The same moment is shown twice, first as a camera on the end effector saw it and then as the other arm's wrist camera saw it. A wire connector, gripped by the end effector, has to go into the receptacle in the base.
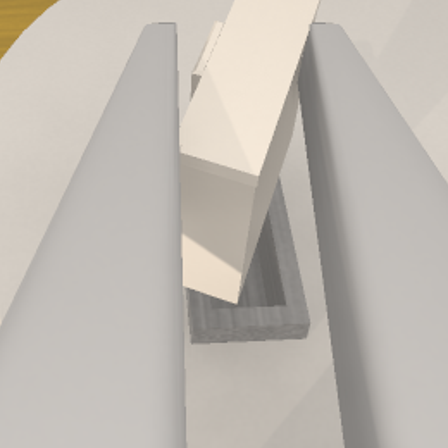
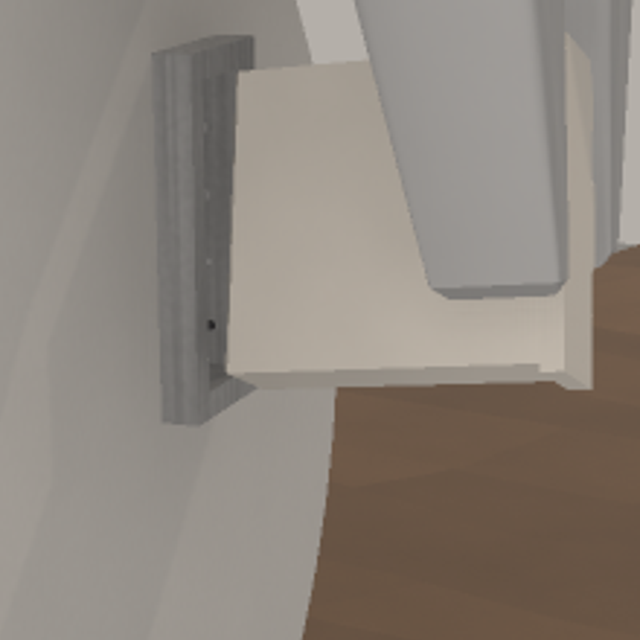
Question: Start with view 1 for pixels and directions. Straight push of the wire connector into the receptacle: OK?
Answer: Not yet. Swing the wire connector's rear end 7° further from the camera, pivoting on its leading end. Turn it 24° anticlockwise, as seen from its rear end. Then slide it straight in.
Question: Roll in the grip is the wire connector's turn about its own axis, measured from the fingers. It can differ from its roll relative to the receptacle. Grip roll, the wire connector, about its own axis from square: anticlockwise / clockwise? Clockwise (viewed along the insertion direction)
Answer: Clockwise
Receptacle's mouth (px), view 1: (234, 214)
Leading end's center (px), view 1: (235, 204)
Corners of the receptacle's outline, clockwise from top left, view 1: (190, 138), (253, 136), (286, 305), (211, 309)
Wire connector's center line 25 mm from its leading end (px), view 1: (251, 85)
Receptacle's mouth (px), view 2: (226, 228)
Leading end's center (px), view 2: (248, 231)
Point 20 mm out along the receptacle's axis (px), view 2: (442, 241)
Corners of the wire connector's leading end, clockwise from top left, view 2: (235, 71), (270, 98), (260, 389), (224, 373)
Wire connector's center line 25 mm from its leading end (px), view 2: (523, 215)
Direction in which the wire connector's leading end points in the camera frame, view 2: [-0.91, 0.05, 0.41]
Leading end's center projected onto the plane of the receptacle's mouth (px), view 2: (226, 230)
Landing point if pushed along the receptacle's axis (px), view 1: (234, 214)
